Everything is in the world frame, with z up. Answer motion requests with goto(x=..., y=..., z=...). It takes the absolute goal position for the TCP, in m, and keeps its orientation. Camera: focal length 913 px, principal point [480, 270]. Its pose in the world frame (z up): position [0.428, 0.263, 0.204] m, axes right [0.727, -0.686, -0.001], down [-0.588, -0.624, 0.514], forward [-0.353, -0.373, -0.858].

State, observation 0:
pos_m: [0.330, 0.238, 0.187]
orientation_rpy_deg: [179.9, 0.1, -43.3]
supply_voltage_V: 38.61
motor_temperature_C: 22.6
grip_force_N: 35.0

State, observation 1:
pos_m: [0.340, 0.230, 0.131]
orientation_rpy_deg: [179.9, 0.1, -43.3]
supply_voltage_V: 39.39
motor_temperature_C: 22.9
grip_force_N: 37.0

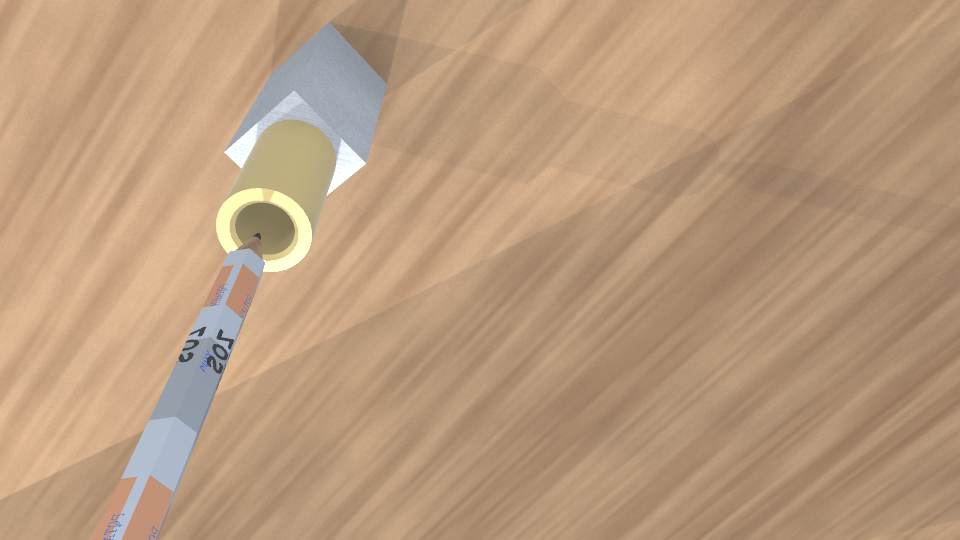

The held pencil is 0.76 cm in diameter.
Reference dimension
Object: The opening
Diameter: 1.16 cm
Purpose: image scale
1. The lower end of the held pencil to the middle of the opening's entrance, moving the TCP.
goto(x=0.339, y=0.229, z=0.127)
